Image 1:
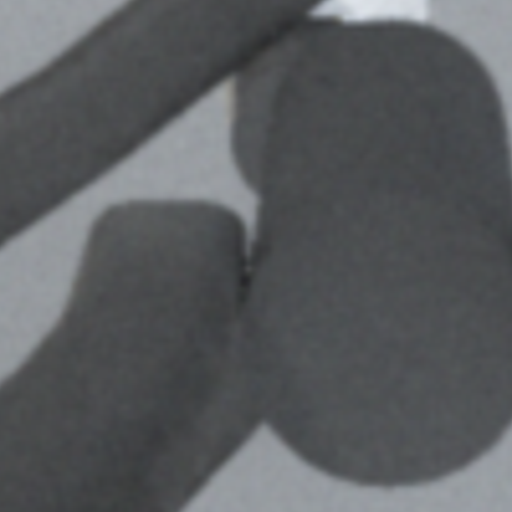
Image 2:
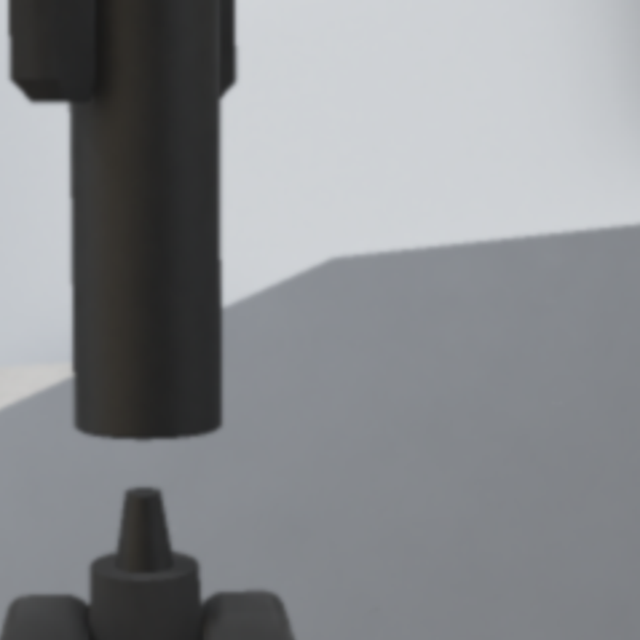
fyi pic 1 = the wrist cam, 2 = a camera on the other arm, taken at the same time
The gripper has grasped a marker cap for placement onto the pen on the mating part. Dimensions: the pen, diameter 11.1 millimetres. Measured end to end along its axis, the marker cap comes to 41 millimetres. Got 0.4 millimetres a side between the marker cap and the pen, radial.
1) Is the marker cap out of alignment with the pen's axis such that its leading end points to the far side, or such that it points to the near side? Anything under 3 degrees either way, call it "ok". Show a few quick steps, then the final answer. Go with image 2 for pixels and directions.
If it were straight, the marker cap would be seen about 78° from end-on
It's seen about 80° from end-on
Its back end leans 80 - 78 = 2° to the far side, so its leading end points to the near side
Answer: ok
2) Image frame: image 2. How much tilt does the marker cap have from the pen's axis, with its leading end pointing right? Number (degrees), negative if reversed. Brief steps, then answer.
Leading end at [148, 427]
30 mm back along its center line: [144, 107]
If it were straight, that would be at [141, 107]
The difference has a component of 2.8 px right
At about 10.82 px/mm, that's 2.8 / 10.82 = 0.3 mm
Its back end leans asin(0.3 / 30) = 1° that way, so its leading end points left
Answer: -1
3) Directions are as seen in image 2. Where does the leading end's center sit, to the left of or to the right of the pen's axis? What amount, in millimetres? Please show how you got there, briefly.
Leading end at [148, 427], pen at [143, 491]
Gap along the axis ≈ 4.6 mm
Pushed straight on, it lands at [149, 475]
Its miss has a component of 6.6 px right
Scale that way ≈ 10.77 px/mm
Offset = 6.6 / 10.77 = 0.6 mm
Answer: Right, 0.6 mm
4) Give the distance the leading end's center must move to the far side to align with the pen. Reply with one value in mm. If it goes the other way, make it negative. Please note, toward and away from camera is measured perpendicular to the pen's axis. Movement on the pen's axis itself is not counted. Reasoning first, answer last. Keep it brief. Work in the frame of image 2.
Image 2: leading end at [148, 427], pen at [143, 491]
Image 1: leading end at [387, 133], pen at [302, 168]
Let g be the gap along the axis, d the offset away from image 2's camera, and s the offset to the right in image 2
s ≈ 0.6 mm
In image 2 it looks 6.0 mm out along the axis: 0.97 g + 0.24 d = 6.0
In image 1 it looks -3.1 mm out along the axis: 0.27 g - 0.75 d + 0.6 s = -3.1
Solving: g = 4.6 mm, d = 6.3 mm
Answer: -6.3
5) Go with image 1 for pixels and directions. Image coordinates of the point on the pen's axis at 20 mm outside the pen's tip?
[279, 266]
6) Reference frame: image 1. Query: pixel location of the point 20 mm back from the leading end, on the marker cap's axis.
[388, 223]
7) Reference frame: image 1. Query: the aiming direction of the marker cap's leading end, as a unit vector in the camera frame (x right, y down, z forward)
[0.01, -0.08, 1.00]
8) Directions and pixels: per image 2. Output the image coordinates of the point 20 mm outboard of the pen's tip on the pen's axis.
[138, 274]
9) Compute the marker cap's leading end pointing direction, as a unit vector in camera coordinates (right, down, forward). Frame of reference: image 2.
[0.01, 1.00, 0.09]
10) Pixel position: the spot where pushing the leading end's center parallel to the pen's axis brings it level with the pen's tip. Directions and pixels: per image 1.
[390, 113]
